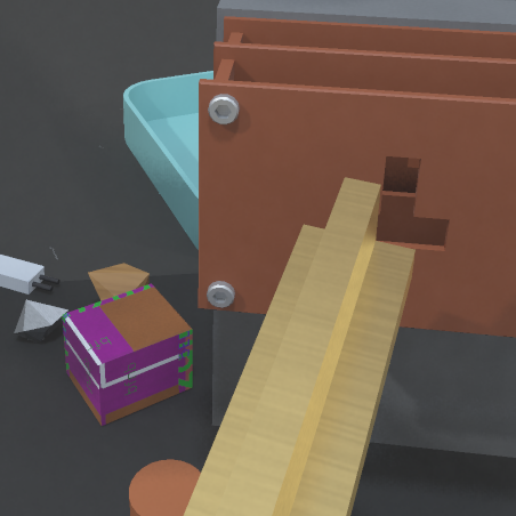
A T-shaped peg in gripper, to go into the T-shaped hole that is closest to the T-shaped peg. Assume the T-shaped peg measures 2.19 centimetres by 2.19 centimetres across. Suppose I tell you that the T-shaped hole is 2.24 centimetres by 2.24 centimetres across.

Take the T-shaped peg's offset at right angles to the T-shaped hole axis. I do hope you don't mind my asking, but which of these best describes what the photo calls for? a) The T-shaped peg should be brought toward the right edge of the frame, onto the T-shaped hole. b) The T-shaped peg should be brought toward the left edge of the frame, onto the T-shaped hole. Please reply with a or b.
a

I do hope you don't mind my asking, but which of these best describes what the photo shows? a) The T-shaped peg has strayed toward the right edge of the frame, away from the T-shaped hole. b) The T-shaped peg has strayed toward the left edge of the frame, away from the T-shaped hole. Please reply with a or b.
b

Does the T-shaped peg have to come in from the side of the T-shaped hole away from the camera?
No

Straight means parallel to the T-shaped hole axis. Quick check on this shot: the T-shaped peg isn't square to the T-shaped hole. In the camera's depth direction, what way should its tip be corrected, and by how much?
Away from the camera, 11°

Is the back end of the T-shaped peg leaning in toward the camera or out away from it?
away

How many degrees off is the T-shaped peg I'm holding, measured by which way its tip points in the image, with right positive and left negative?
14°

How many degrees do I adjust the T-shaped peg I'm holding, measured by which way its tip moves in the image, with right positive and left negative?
-14°
